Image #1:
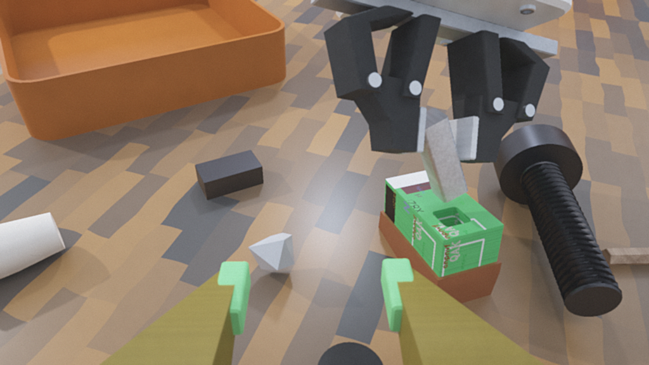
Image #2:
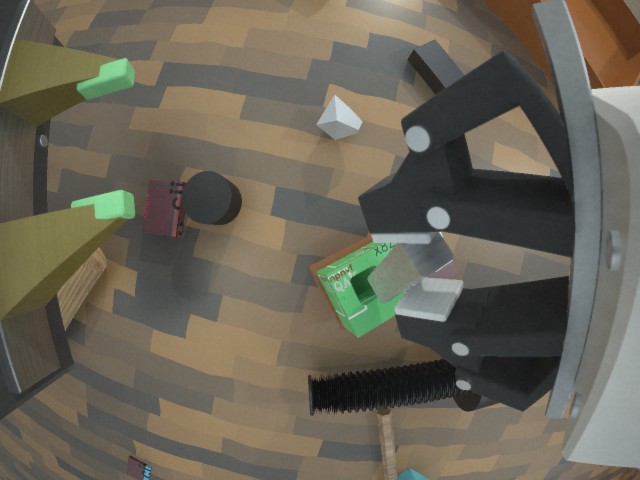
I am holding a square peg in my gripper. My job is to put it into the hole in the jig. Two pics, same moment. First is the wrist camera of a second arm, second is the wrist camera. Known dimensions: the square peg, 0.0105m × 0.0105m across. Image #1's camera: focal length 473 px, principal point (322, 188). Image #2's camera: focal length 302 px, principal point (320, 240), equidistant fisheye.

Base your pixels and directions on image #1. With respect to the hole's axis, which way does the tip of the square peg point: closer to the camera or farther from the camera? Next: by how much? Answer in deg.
10° farther
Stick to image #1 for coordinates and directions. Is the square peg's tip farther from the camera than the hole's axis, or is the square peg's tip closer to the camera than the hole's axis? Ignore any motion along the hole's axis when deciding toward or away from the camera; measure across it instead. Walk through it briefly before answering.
Image #1: tip at (449, 190), hole at (451, 216)
Image #2: tip at (387, 283), hole at (369, 285)
Let g be the gap along the axis, d the offset away from image #1's camera, and s the offset to the right in image #1
s ≈ -1.7 mm
In image #1 it looks 9.7 mm out along the axis: 0.84 g + 0.55 d = 9.7
In image #2 it looks 5.7 mm out along the axis: 0.37 g + 0.92 d + 0.1 s = 5.7
Solving: g = 10.0 mm, d = 2.4 mm
So: Farther
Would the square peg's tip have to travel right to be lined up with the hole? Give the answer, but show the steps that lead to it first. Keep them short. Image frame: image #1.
Tip at (449, 190), hole at (451, 216)
Gap along the axis ≈ 10.1 mm
Pushed straight in, it lands at (447, 212)
Its miss has a component of 4.5 px left
Scale that way ≈ 2.65 px/mm
Offset = 4.5 / 2.65 = 1.7 mm
So: Yes
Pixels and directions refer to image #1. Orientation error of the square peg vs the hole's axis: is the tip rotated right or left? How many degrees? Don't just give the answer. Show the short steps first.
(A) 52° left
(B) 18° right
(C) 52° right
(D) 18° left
Tip at (449, 190)
30 mm back along its center line: (430, 125)
If it were straight, that would be at (458, 117)
The difference has a component of 26.7 px left
At about 2.94 px/mm, that's 26.7 / 2.94 = 9.1 mm
Its rear end leans asin(9.1 / 30) = 18° that way, so its tip points right
So: B
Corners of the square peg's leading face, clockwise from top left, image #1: (431, 191), (454, 178), (469, 190), (445, 203)
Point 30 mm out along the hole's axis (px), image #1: (460, 146)
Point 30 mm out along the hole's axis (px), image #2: (409, 295)
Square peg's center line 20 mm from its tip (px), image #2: (408, 265)
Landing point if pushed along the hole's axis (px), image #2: (375, 281)
